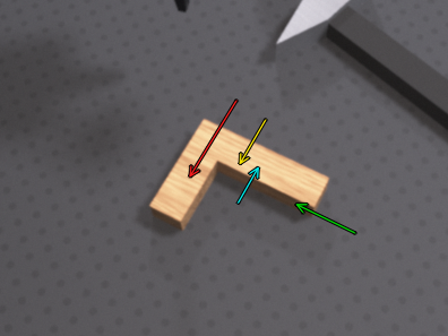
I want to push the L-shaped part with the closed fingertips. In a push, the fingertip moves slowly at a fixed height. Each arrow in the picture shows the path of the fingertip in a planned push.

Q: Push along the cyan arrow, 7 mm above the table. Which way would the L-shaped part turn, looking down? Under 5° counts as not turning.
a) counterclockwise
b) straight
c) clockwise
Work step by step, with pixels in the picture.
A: The push goes from [238, 203] to [258, 167].
In the picture, it goes mostly up.
The center of mass is at [233, 174].
The push's line passes right of the center of mass.
Pushing up, right of the center of mass, turns it counterclockwise.
Answer: a
